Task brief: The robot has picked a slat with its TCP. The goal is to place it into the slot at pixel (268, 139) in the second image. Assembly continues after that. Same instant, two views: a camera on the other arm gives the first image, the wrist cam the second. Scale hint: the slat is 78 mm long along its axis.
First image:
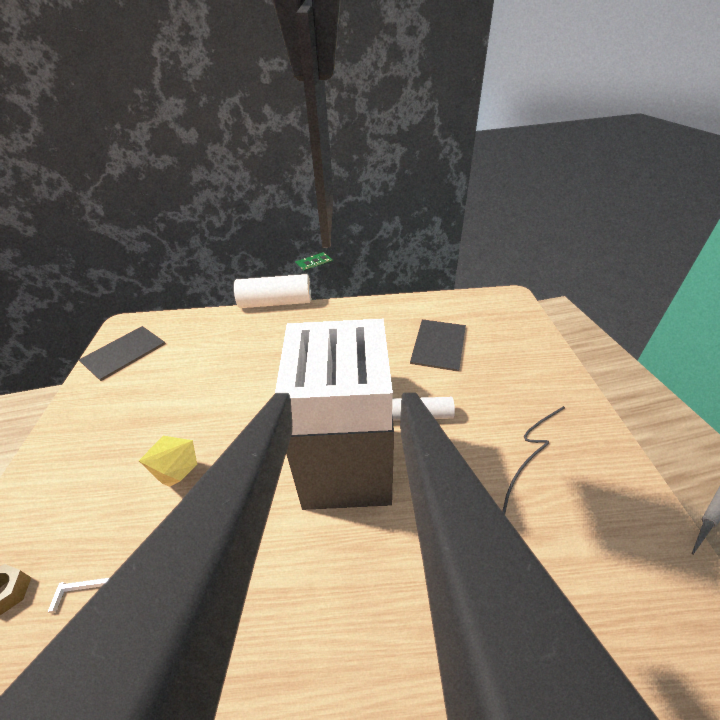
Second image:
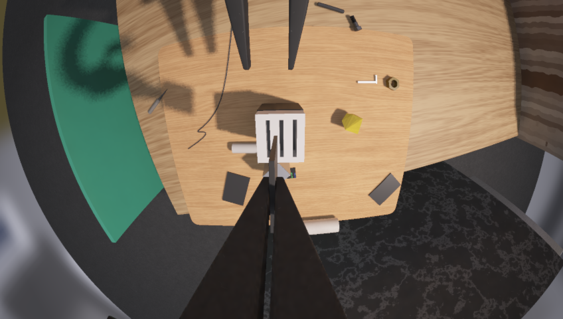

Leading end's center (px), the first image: (328,219)
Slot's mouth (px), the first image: (361,353)
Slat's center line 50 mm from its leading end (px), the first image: (317,98)
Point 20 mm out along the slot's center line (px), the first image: (359,328)
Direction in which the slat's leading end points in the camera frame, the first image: [0.03, 0.69, 0.73]
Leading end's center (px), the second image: (275,161)
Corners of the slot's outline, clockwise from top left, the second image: (265,120), (269,120), (271,157), (267,157)
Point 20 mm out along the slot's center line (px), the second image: (267,143)
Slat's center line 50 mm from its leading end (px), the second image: (273,182)
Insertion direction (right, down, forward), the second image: [0.00, -0.37, 0.93]
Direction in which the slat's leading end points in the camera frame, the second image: [0.01, -0.30, 0.95]
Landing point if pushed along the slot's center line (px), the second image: (277,137)
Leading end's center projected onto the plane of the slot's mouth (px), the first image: (341,357)

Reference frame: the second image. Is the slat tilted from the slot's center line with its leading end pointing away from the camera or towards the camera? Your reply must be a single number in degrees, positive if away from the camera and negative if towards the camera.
+4.1

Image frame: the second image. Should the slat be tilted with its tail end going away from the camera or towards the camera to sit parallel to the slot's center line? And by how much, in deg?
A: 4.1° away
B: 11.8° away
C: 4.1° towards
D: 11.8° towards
A

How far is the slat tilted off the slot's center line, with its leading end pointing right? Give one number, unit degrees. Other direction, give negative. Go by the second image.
+1.0

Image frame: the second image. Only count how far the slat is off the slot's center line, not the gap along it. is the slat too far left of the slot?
no

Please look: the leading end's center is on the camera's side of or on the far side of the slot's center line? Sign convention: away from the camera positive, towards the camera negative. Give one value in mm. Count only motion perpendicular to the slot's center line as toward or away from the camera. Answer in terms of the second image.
-5

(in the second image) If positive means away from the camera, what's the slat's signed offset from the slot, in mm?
-5 mm
